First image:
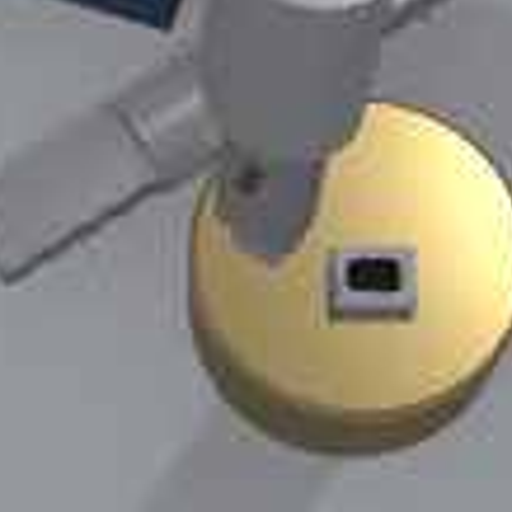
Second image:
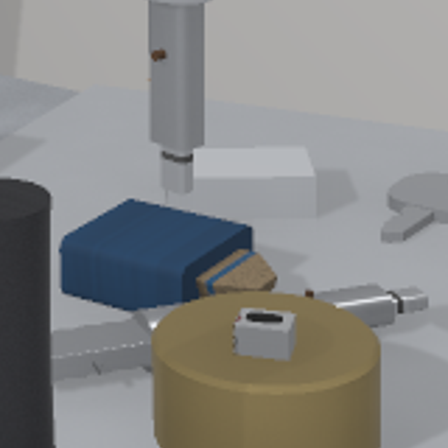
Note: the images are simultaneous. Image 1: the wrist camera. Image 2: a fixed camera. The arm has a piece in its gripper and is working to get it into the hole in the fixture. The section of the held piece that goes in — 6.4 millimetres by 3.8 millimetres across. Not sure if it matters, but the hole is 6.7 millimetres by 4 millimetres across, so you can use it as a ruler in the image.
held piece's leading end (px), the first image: (259,244)
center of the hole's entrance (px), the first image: (374,275)
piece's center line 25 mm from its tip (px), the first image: (273,155)
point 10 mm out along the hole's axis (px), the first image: (381,248)
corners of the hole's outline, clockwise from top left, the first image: (347,260), (399,261), (400,290), (348,289)
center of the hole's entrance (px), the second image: (264,317)
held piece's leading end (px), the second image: (177,189)
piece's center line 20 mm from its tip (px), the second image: (176,92)
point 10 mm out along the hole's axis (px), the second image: (263,271)
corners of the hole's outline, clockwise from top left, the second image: (249,312), (282,315), (279,324), (246,320)
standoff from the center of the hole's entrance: 28.4 mm
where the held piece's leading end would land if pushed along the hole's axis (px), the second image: (180,322)
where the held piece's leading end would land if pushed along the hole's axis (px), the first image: (251,321)

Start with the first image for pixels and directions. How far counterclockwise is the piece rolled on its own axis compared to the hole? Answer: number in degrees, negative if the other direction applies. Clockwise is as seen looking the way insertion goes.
-32

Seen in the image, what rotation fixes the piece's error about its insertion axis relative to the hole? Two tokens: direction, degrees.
anticlockwise 32

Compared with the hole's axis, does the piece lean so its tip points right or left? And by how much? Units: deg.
1° left

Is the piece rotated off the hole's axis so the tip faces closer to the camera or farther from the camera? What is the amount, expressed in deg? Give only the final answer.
1° closer

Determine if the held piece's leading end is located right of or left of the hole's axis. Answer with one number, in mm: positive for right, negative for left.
-14.2

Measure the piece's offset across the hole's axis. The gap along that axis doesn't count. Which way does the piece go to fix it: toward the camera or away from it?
Away from the camera, 9.5 mm.
